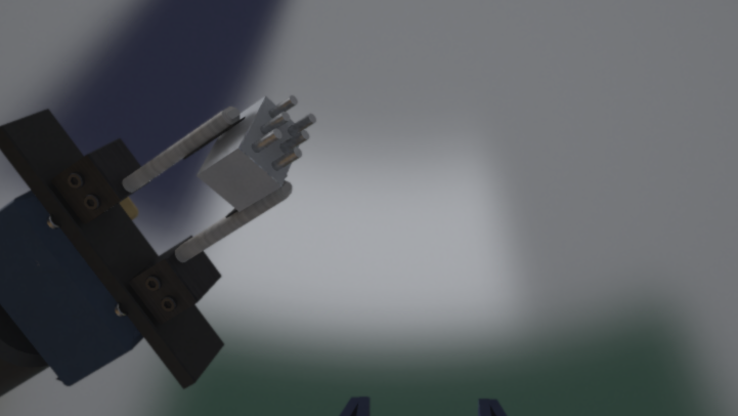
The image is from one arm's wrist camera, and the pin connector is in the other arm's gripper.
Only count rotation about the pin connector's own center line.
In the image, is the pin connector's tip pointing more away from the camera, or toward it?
toward
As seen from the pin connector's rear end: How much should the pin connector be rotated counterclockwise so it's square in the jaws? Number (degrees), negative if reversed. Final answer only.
18.8
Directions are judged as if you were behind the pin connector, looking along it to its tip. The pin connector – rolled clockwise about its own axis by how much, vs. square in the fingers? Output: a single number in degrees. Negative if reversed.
18.8
